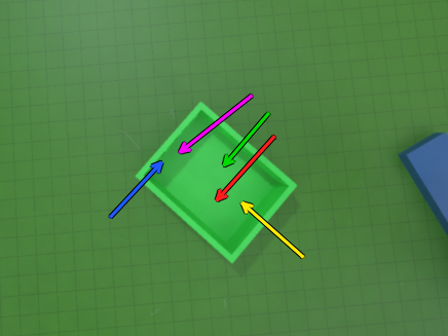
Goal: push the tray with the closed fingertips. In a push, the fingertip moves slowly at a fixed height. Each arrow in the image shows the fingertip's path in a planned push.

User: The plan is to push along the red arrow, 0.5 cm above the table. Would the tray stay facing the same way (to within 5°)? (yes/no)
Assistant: no
